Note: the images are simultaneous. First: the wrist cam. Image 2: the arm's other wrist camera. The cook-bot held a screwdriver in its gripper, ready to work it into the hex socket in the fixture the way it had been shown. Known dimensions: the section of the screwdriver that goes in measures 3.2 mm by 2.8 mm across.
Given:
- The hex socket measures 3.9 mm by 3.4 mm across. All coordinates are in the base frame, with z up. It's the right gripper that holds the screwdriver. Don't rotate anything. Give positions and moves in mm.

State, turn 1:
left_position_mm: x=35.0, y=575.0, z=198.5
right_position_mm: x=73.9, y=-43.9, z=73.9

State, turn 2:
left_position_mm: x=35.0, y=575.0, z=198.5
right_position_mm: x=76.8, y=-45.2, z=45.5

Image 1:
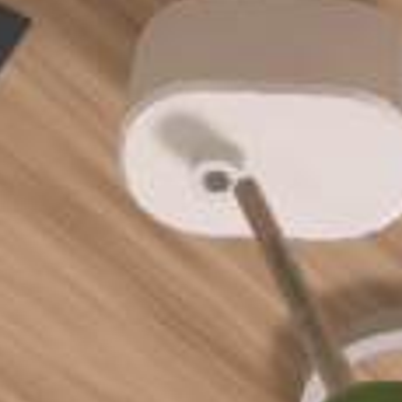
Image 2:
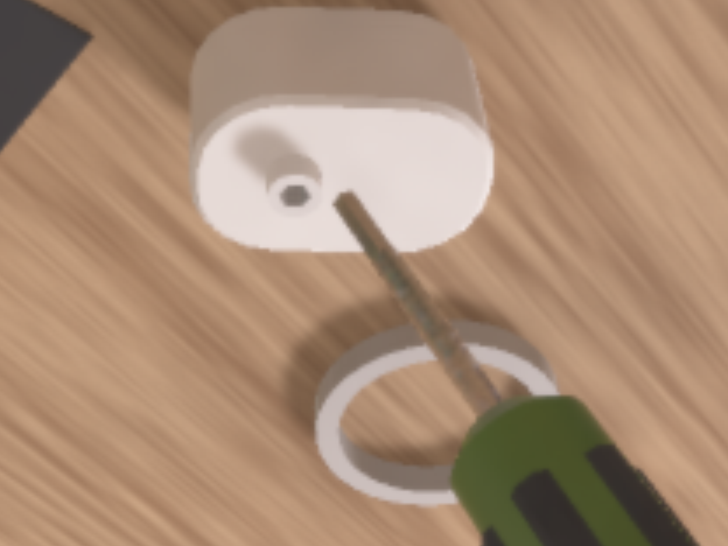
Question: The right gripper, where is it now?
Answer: x=76.8, y=-45.2, z=45.5
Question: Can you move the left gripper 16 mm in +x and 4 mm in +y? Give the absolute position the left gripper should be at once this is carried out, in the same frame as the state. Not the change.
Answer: x=51.0, y=579.0, z=198.5
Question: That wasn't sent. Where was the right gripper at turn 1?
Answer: x=73.9, y=-43.9, z=73.9
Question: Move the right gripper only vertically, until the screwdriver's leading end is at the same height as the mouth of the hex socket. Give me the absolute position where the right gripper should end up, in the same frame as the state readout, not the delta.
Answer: x=76.8, y=-45.2, z=35.6
